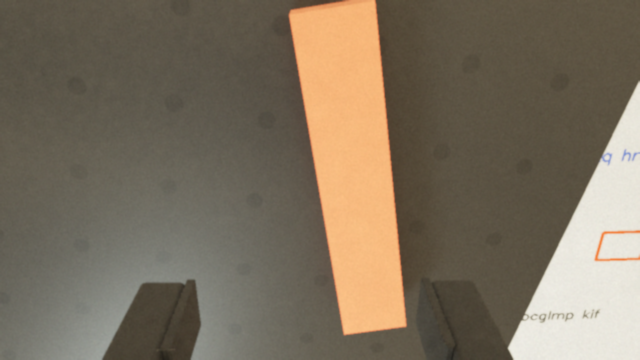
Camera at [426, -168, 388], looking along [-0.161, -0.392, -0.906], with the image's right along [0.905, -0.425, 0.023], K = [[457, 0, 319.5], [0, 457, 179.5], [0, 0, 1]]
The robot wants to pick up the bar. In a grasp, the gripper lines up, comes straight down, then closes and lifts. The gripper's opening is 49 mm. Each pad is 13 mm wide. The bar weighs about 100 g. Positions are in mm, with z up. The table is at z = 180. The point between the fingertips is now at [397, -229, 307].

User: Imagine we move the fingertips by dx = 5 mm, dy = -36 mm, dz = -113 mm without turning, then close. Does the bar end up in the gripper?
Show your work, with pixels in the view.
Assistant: Open fingertips: [299, 195] and [401, 194]
Their height above the table: 14 mm
Way in: clear.
The fingers overlap it by 7 mm from their tips.
Width at the pads: 35 mm
Once gripped, the pads press on it about 10° from head-on.
Weight: about 100 g
Center of mass: [354, 185], 3 mm horizontally from the middle of where it's gripped
The pads can hold that.
Answer: Yes

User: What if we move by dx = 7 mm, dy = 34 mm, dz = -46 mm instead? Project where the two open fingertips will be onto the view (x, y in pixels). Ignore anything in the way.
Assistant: [190, 98] and [363, 99]
